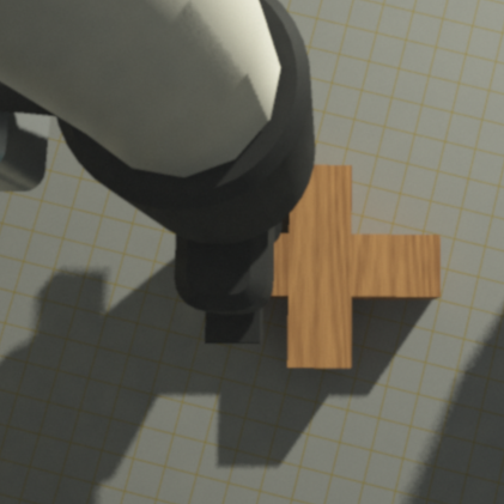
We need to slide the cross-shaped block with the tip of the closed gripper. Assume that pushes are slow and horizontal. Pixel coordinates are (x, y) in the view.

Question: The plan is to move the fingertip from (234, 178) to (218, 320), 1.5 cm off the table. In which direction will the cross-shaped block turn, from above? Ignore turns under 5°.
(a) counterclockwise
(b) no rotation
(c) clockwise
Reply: a
